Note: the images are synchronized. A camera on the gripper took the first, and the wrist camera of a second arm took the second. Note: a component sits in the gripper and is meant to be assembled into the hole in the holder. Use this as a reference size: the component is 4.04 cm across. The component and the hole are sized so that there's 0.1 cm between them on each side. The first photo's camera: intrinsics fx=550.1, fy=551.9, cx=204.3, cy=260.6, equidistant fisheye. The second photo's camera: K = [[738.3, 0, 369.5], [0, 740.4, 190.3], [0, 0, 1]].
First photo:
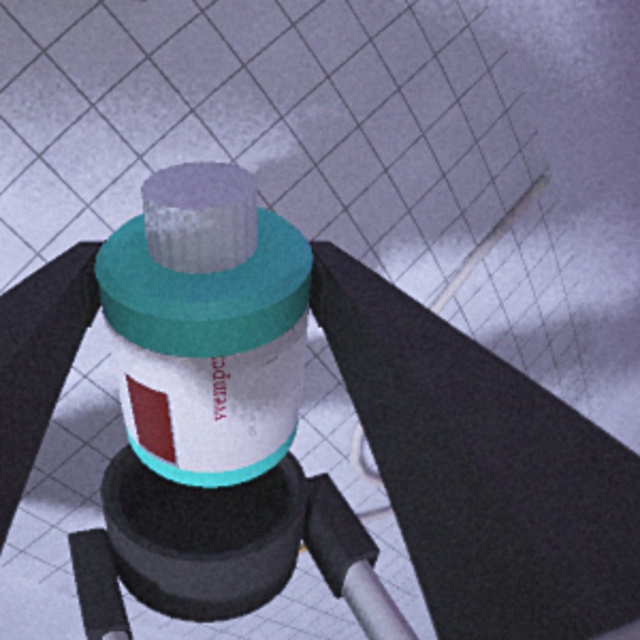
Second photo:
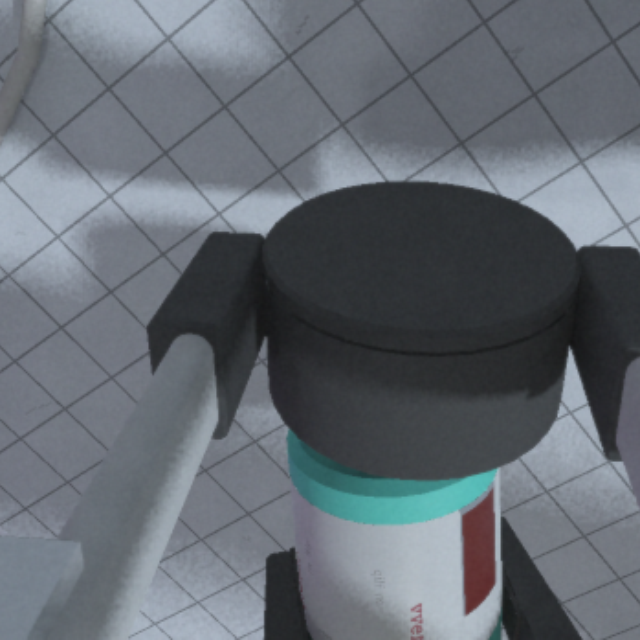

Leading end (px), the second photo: (391, 420)

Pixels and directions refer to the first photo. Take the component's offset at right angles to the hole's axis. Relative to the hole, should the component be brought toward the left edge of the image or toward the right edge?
It should be brought toward the left edge.

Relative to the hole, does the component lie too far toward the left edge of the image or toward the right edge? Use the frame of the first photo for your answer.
It lies too far toward the right edge.

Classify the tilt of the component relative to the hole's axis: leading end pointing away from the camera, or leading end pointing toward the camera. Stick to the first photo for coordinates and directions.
Away

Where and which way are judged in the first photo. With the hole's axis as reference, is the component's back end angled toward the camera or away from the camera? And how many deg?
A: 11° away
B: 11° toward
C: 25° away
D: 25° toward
B
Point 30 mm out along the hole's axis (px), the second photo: (406, 498)
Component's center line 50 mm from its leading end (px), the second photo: (403, 635)
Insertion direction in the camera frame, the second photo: [0.02, -0.91, -0.41]
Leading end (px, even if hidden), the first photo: (212, 421)

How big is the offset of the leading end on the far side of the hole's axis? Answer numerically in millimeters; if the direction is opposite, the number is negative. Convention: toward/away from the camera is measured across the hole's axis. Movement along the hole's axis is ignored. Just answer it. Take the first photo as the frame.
+5.3

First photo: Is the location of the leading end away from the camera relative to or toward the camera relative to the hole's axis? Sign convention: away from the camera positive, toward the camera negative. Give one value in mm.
+5.3
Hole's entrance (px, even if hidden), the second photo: (413, 371)
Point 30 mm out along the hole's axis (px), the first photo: (202, 382)

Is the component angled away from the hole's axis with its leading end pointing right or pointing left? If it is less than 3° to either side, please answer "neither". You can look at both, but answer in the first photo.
neither

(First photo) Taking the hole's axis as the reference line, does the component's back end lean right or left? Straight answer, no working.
Left
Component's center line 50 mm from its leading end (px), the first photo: (202, 237)
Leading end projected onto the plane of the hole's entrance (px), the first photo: (212, 467)
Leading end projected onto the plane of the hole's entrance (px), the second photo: (393, 355)
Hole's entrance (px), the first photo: (204, 482)
